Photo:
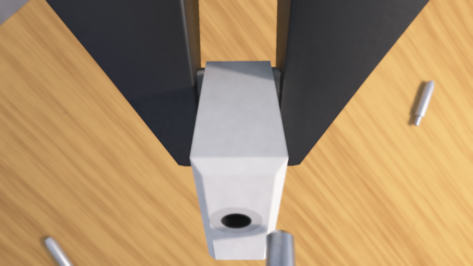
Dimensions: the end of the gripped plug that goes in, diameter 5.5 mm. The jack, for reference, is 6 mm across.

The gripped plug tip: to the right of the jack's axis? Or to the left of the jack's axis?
right
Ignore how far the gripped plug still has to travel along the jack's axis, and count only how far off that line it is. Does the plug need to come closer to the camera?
Yes.
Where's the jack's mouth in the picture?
(236, 221)
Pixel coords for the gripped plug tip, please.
(280, 233)
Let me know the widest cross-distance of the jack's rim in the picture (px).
31 px
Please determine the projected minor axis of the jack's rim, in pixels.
15 px
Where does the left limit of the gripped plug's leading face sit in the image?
(270, 232)
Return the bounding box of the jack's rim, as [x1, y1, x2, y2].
[220, 213, 251, 228]
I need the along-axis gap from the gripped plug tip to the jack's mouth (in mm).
1 mm
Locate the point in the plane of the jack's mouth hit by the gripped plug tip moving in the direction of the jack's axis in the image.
(279, 226)
